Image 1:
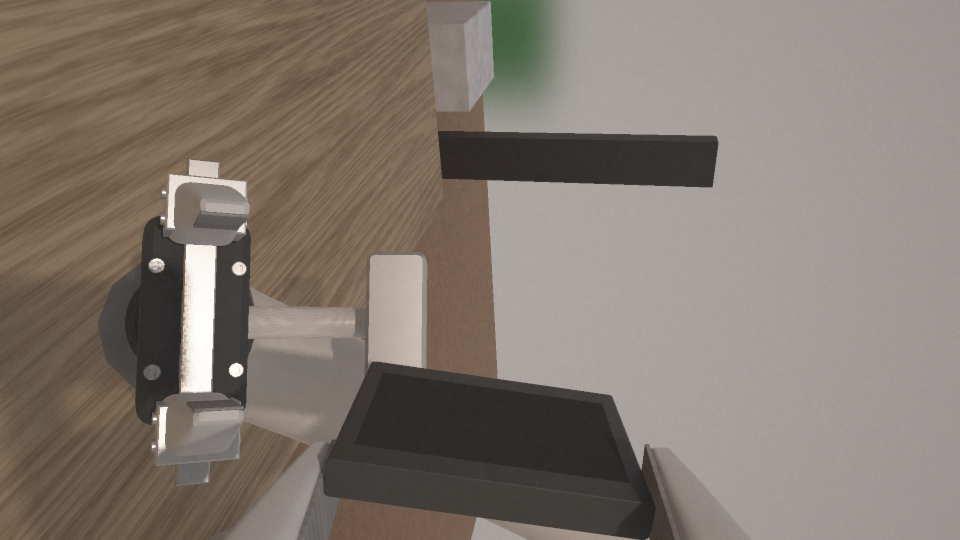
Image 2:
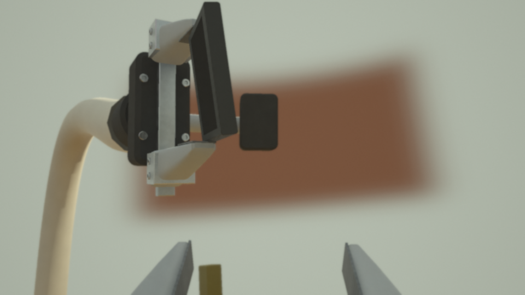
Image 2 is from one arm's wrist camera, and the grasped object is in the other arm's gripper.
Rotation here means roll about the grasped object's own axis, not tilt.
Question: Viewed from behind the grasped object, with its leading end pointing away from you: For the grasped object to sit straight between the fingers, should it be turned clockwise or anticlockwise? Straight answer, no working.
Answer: Anticlockwise
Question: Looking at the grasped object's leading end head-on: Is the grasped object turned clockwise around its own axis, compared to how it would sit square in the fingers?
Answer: No
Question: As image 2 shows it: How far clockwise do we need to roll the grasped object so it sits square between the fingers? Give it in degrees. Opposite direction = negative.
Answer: +8
